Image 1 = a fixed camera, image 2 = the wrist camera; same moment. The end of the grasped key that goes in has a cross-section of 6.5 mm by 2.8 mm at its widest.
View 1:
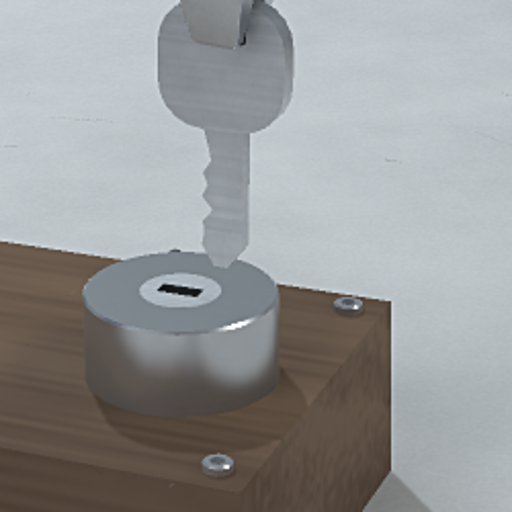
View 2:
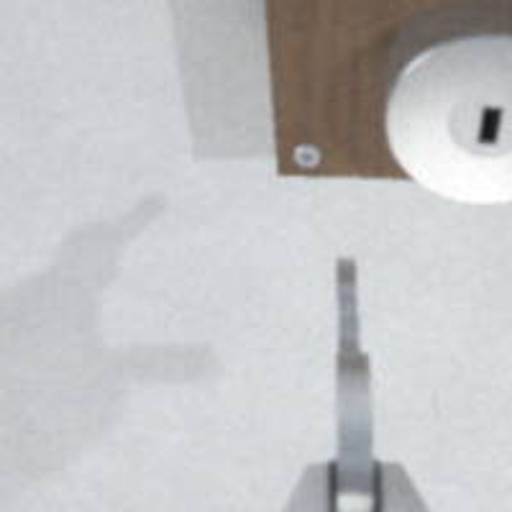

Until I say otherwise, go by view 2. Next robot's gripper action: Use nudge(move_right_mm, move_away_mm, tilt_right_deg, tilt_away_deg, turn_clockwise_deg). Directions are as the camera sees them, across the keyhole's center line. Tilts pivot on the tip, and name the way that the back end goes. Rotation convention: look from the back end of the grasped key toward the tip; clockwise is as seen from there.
nudge(22.3, -12.1, -3, -1, 0)
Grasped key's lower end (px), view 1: (224, 263)
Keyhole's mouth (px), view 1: (180, 290)
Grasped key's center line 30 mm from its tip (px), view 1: (225, 64)
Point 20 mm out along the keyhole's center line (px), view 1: (177, 169)
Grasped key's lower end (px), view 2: (345, 262)
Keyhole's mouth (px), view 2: (490, 125)
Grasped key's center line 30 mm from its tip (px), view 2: (352, 441)
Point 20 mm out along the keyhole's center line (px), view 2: (509, 212)
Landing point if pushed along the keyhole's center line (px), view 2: (347, 196)
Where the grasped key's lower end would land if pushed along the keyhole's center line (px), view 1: (225, 360)
